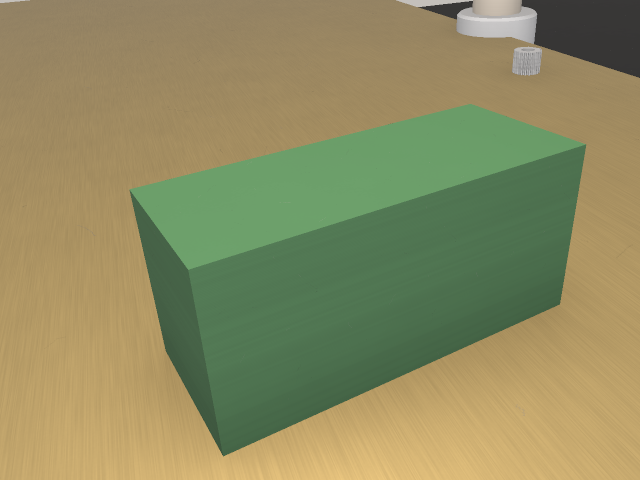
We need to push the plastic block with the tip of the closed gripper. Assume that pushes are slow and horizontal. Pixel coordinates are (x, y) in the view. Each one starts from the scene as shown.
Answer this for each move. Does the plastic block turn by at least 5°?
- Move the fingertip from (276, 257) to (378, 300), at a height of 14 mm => No
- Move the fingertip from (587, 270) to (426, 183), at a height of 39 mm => Yes
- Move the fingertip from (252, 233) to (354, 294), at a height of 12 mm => No
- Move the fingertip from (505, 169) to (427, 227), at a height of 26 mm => No
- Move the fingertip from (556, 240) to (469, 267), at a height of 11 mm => No
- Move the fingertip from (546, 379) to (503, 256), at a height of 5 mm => Yes
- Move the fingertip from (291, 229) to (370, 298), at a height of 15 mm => No
